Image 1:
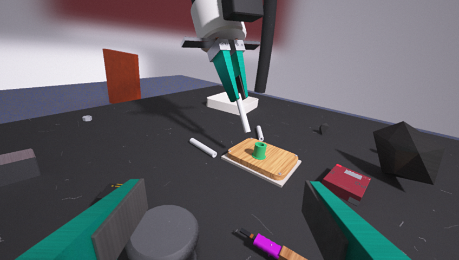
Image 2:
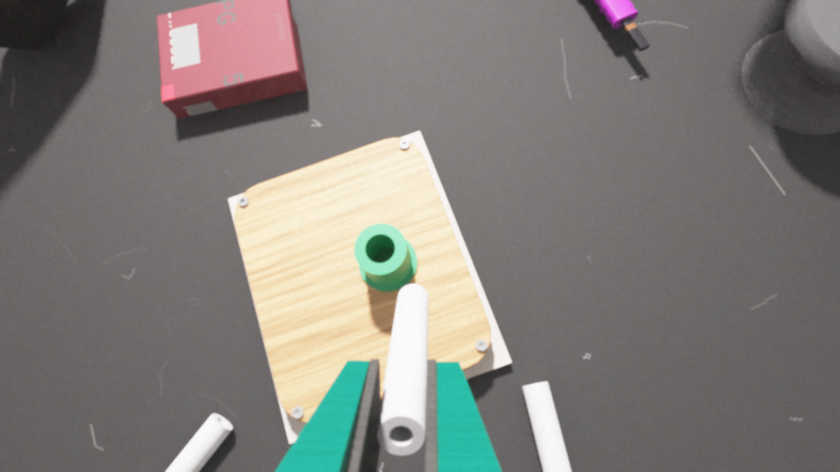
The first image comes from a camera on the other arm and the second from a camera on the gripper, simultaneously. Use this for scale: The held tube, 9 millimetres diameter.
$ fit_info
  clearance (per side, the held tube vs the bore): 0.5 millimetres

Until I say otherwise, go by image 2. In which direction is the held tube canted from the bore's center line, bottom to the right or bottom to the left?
Left
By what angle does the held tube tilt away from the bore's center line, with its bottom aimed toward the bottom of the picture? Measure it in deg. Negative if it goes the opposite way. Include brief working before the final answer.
Bottom at (413, 298)
50 mm back along its center line: (403, 405)
If it were straight, that would be at (391, 255)
The difference has a component of 145.8 px toward the bottom of the picture
At about 5.19 px/mm, that's 145.8 / 5.19 = 28.1 mm
Its back end leans asin(28.1 / 50) = 34° that way, so its bottom points toward the top of the picture
So: -34
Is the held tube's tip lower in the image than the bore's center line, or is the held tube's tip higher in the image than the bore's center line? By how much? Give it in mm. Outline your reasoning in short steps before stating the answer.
Bottom at (413, 298), bore at (380, 248)
Gap along the axis ≈ 13.9 mm
Pushed straight in, it lands at (417, 306)
Its miss has a component of 58.3 px toward the bottom of the picture
Scale that way ≈ 3.04 px/mm
Offset = 58.3 / 3.04 = 19.2 mm
So: Lower, 19.2 mm
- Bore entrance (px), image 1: (260, 144)
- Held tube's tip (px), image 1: (247, 132)
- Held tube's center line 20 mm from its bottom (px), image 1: (244, 119)
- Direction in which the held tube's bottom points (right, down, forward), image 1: [0.26, 0.96, -0.07]
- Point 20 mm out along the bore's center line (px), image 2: (369, 230)
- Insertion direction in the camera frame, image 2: [0.08, 0.29, 0.95]
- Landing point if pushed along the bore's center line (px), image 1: (246, 140)
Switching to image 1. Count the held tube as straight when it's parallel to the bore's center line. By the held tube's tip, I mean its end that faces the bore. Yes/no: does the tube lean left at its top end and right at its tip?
yes
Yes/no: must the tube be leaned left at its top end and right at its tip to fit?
no
